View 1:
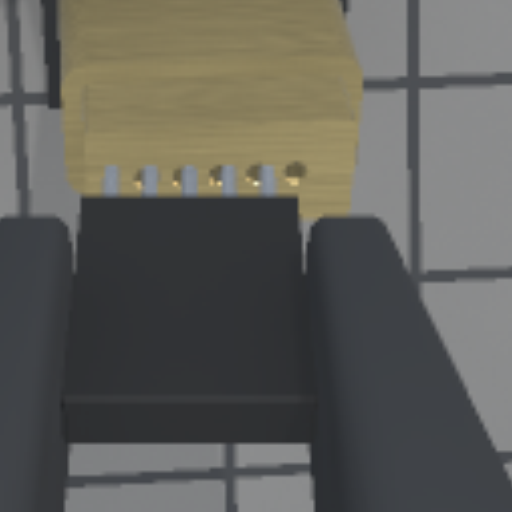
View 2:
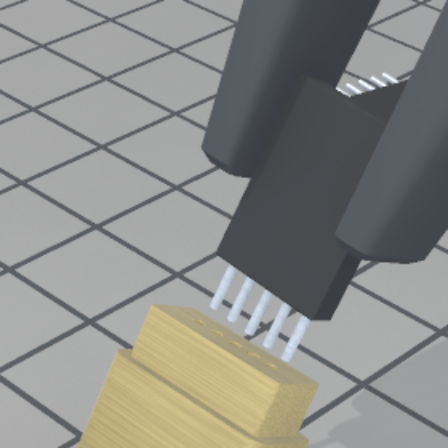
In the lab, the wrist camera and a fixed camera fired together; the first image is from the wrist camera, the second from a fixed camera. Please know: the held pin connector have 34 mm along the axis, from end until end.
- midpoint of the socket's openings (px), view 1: [220, 175]
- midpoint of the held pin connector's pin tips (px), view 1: [189, 171]
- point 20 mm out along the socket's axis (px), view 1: [243, 311]
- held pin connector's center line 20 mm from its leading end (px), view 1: [189, 303]
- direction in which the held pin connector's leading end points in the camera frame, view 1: [0.00, -0.62, 0.79]
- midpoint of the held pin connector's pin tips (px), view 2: [248, 333]
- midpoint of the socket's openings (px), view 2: [234, 343]
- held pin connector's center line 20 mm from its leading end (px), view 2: [312, 204]
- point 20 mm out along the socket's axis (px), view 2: [291, 214]
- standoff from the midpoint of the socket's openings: 3.1 mm
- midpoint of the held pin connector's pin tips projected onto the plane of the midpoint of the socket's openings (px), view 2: [240, 353]
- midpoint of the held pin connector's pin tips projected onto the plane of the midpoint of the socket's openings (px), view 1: [186, 152]
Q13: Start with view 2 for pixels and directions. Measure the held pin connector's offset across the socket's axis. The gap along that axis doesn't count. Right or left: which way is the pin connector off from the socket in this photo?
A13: It's off to the right.
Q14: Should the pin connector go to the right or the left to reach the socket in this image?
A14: The left
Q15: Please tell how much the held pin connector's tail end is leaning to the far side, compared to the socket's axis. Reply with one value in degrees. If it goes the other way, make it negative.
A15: -4.5
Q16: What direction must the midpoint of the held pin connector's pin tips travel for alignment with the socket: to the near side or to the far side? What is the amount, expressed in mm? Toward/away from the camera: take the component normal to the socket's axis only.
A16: 4.0 mm to the far side
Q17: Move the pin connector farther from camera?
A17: Yes
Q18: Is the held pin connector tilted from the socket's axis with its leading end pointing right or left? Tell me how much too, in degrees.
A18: 2.5 deg left
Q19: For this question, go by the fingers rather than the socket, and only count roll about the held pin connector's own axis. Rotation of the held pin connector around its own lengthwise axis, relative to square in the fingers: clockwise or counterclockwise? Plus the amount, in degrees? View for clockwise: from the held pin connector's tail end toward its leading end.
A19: 0.0 deg
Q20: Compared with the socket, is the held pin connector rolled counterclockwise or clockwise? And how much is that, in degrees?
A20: 0.0 deg
